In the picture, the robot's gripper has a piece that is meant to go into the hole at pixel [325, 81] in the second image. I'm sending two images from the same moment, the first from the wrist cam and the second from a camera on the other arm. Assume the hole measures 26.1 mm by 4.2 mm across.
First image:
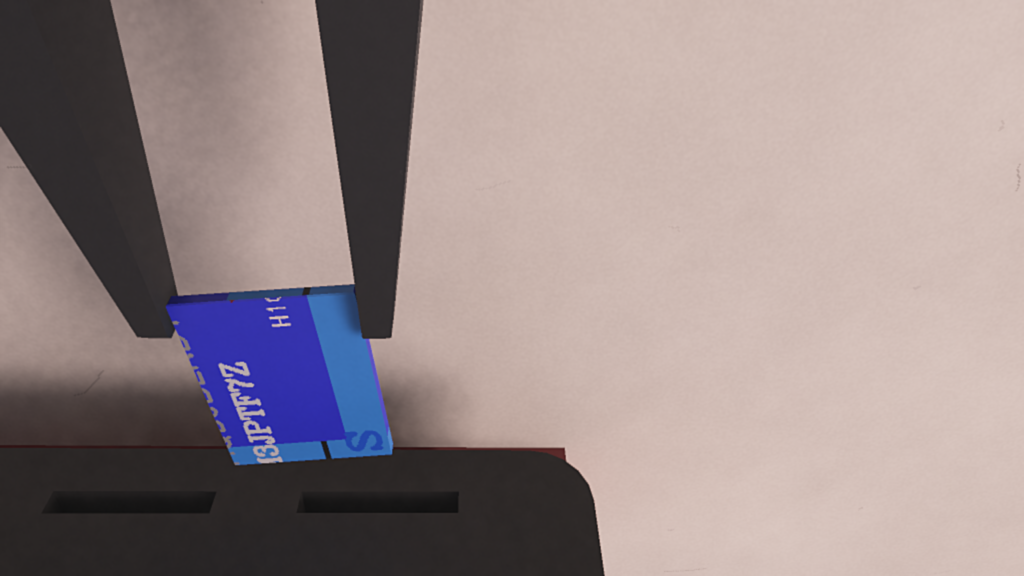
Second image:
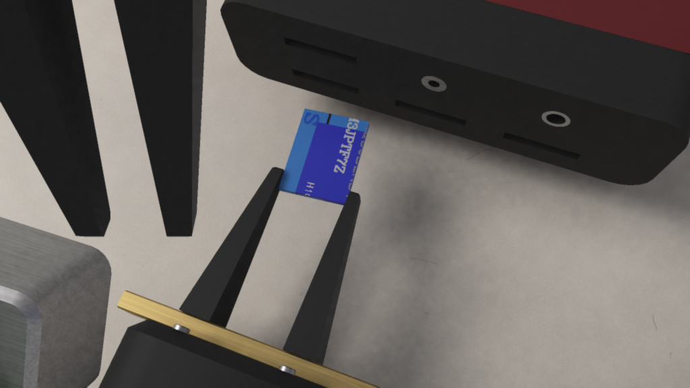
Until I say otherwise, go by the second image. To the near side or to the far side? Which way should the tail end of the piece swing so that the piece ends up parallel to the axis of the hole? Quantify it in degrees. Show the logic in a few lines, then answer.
If it were straight, the piece would be seen about 65° from end-on
It's seen about 64° from end-on
Its tail end leans 65 - 64 = 1° to the near side, so its leading end points to the far side
Final answer: Far side, 1 degree
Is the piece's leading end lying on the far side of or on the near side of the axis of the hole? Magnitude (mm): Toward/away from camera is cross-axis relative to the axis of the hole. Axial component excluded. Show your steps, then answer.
The second image: leading end at (337, 116), hole at (325, 81)
The first image: leading end at (314, 455), hole at (379, 502)
Let g be the gap along the axis, d the offset away from the second image's camera, and s the offset to the right in the second image
s ≈ 8.8 mm
In the second image it looks 9.4 mm out along the axis: 0.89 g + 0.46 d - 0.01 s = 9.4
In the first image it looks -8.9 mm across the axis (right is positive): 0.45 d - 0.89 s = -8.9
Solving: g = 11.9 mm, d = -2.4 mm
Final answer: Near side, 2.4 mm
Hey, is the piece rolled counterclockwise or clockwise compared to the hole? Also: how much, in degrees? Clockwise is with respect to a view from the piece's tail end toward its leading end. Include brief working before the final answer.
Across its leading end, its midline runs from (305, 109) to (369, 122)
Matched to the hole, that would run from (305, 109) to (369, 123)
So it's rolled about 1° counterclockwise
Final answer: Counterclockwise, 1 degree
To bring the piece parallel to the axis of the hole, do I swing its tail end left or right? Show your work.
Leading end at (337, 116)
30 mm back along its center line: (313, 192)
If it were straight, that would be at (306, 189)
The difference has a component of 7.9 px right
At about 2.93 px/mm, that's 7.9 / 2.93 = 2.7 mm
Its tail end leans asin(2.7 / 30) = 5° that way, so its leading end points left
Final answer: Left
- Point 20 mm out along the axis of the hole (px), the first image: (370, 420)
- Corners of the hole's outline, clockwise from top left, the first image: (301, 491), (458, 491), (458, 513), (296, 513)
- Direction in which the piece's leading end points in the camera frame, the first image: [0.05, 0.78, 0.62]
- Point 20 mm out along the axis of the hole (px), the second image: (305, 128)
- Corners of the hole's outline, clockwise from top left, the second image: (291, 68), (358, 88), (359, 94), (293, 75)
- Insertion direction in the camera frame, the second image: [0.35, -0.88, 0.32]
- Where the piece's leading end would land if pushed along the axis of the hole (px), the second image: (348, 88)
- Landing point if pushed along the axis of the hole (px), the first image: (323, 501)
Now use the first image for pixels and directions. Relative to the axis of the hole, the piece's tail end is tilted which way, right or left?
Left
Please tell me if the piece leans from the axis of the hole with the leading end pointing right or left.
Right
